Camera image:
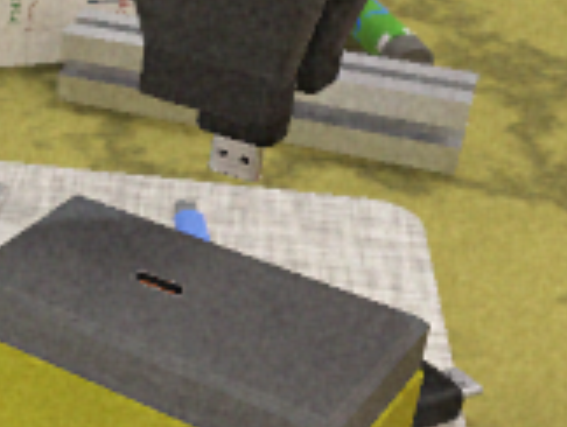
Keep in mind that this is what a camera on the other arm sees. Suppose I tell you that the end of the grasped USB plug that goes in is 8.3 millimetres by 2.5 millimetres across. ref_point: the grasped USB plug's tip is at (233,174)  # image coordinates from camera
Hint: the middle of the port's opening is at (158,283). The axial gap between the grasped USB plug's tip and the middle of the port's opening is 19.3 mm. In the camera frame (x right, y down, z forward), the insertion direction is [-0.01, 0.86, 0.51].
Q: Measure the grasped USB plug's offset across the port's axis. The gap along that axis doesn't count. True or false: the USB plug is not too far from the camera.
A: False
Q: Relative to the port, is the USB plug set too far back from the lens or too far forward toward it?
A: Too far back from the lens, 3.0 mm.
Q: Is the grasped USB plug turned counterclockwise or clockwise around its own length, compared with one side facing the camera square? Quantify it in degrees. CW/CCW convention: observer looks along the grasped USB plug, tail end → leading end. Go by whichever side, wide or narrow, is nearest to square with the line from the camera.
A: Can't tell exactly from this view: probably between 38° clockwise and 9° clockwise. A closer look or another angle would help.
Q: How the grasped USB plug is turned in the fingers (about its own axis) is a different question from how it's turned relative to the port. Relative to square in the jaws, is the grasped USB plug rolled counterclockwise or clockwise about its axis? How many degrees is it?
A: Unclear from this view: somewhere between 9° clockwise and 20° counterclockwise. I'd look again from closer, or from another side.
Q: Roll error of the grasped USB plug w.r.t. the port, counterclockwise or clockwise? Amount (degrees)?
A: Hard to tell from this view: probably between 7° clockwise and 23° counterclockwise. A closer look or another angle would help.
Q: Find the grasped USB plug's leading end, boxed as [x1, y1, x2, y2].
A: [208, 165, 259, 183]
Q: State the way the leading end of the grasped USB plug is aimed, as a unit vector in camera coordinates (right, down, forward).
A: [-0.06, 0.89, 0.45]
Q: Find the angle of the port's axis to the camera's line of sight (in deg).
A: 58
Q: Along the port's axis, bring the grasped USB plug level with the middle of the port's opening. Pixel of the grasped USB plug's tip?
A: (218,281)
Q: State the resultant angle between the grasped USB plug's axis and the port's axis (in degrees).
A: 5
